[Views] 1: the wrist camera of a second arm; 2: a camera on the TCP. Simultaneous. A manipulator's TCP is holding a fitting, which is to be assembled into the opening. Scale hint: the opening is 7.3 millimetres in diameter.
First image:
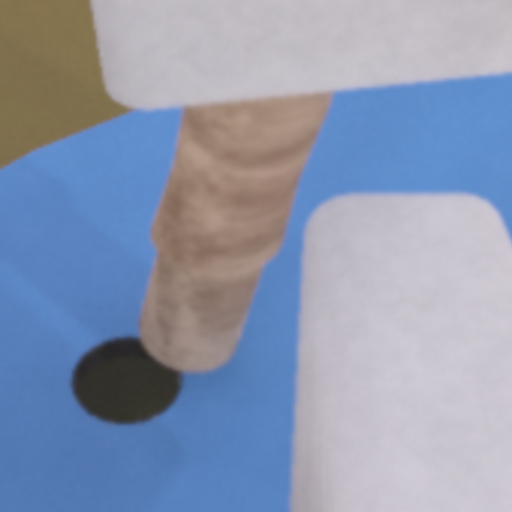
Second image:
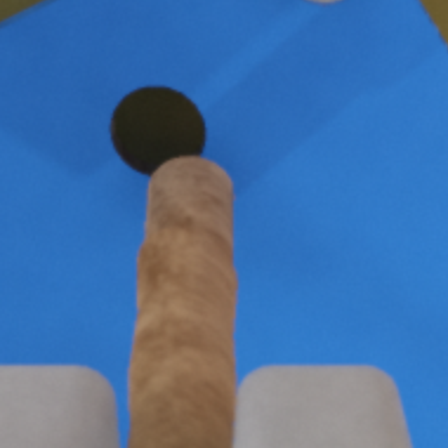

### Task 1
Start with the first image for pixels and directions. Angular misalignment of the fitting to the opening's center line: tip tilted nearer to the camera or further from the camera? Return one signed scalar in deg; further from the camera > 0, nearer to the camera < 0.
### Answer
-1
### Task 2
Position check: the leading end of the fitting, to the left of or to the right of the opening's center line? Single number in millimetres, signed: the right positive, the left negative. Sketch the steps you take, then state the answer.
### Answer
Tip at (187, 335), opening at (127, 379)
Gap along the axis ≈ 1.3 mm
Pushed straight in, it lands at (187, 347)
Its miss has a component of 62.7 px to the right
Scale that way ≈ 14.81 px/mm
Offset = 62.7 / 14.81 = 4.2 mm
Answer: 4.2
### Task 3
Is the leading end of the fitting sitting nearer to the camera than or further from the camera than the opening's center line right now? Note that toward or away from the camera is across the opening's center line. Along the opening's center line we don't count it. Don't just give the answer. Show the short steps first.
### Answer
The first image: tip at (187, 335), opening at (127, 379)
The second image: tip at (191, 190), opening at (158, 132)
Let g be the gap along the axis, d the offset away from the first image's camera, and s the offset to the right in the first image
s ≈ 4.2 mm
In the first image it looks 2.6 mm out along the axis: 0.61 g + 0.79 d - 0.02 s = 2.6
In the second image it looks 3.4 mm across the axis (right is positive): 0.97 d + 0.25 s = 3.4
Solving: g = 1.3 mm, d = 2.4 mm
Answer: Further
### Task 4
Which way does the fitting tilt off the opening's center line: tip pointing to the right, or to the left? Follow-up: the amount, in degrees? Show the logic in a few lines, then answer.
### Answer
Tip at (187, 335)
20 mm back along its center line: (253, 113)
If it were straight, that would be at (177, 117)
The difference has a component of 77.0 px to the right
At about 17.15 px/mm, that's 77.0 / 17.15 = 4.5 mm
Its rear end leans asin(4.5 / 20) = 13° that way, so its tip points to the left
Answer: 13° left
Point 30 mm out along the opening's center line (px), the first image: (95, 35)
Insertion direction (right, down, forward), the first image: [0.04, 0.61, 0.79]
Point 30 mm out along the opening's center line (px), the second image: (119, 329)
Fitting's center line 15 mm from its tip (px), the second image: (186, 320)
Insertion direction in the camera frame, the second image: [0.01, -0.62, 0.79]
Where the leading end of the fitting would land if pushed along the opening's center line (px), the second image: (192, 183)
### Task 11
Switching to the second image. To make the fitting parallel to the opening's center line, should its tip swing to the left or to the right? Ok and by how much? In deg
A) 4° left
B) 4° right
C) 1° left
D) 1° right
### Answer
B
